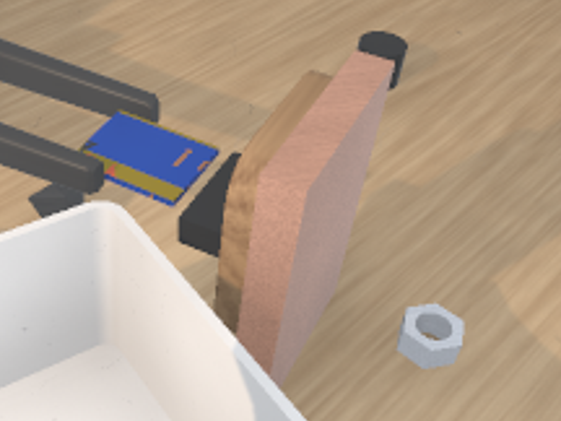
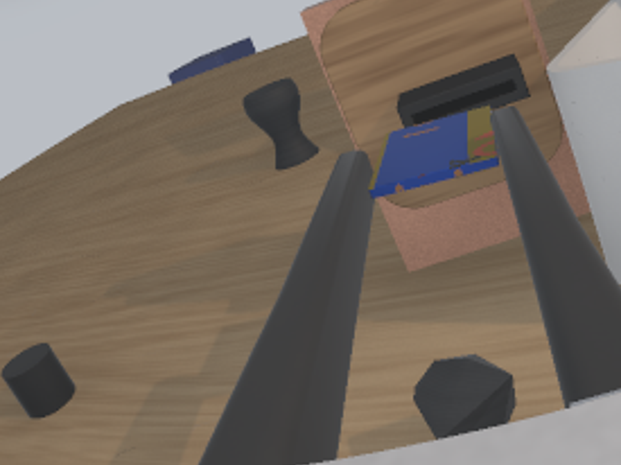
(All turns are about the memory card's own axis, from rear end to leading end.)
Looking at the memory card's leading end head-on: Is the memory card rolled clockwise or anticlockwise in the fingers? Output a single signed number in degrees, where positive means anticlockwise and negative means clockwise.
0
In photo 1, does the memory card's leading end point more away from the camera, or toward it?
toward
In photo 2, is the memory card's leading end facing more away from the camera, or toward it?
away
